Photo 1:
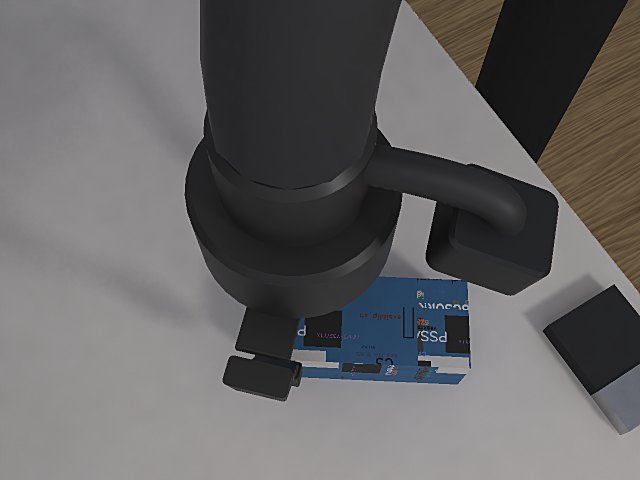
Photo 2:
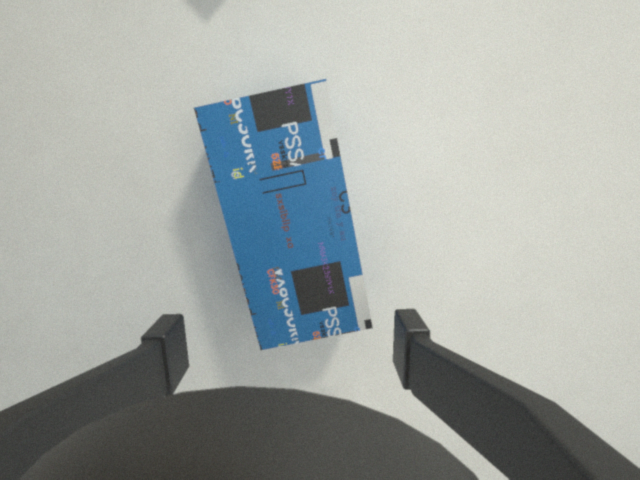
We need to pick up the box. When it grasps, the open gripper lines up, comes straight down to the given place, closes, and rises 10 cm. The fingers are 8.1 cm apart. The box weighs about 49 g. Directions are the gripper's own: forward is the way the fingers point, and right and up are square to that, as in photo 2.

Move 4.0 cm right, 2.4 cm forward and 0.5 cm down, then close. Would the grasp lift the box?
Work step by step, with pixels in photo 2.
Open fingertips: (293, 323) and (466, 319)
Their height above the table: 2.8 cm
Way in: a finger hits the box at (288, 310).
Answer: No
